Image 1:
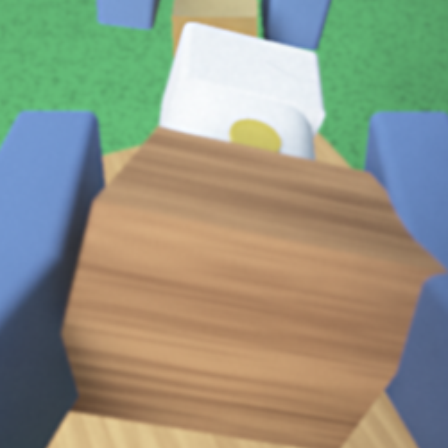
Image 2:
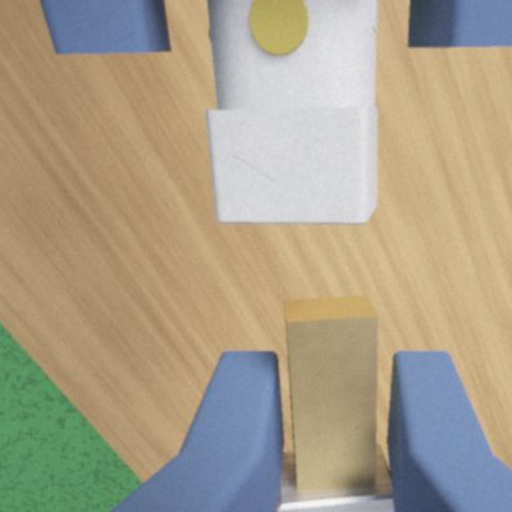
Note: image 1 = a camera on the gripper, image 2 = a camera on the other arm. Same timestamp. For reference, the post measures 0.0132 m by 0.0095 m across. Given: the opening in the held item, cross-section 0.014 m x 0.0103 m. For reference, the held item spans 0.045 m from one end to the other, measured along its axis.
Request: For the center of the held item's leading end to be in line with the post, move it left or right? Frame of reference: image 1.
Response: Left
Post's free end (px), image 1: (215, 43)
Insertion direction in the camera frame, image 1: [0.00, -0.61, 0.79]

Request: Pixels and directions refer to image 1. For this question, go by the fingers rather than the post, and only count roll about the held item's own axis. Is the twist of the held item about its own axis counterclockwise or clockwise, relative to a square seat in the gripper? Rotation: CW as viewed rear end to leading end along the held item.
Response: Clockwise
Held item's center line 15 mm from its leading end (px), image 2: (296, 88)

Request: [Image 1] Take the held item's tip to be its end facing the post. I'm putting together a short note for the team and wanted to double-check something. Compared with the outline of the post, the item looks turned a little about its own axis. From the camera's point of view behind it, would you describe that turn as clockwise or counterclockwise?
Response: Clockwise
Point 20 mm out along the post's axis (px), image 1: (212, 118)
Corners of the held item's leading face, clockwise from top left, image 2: (214, 223), (249, 206), (377, 206), (366, 225)
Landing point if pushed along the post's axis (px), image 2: (306, 315)
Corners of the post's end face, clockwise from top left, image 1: (172, 16), (257, 16), (256, 68), (174, 68)
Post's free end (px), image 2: (329, 307)

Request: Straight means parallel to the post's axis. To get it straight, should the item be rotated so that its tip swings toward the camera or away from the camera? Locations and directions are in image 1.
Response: Away from the camera
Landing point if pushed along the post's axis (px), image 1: (238, 29)

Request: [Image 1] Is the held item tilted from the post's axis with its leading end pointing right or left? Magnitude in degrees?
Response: Right, 0.4°
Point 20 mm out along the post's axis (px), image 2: (325, 165)
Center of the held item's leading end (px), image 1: (238, 80)

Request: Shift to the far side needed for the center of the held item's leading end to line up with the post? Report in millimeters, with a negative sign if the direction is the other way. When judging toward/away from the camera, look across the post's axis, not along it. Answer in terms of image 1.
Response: 2.6

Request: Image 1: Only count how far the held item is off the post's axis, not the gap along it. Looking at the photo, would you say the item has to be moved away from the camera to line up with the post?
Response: Yes
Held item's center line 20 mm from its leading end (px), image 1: (237, 176)
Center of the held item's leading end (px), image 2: (301, 214)
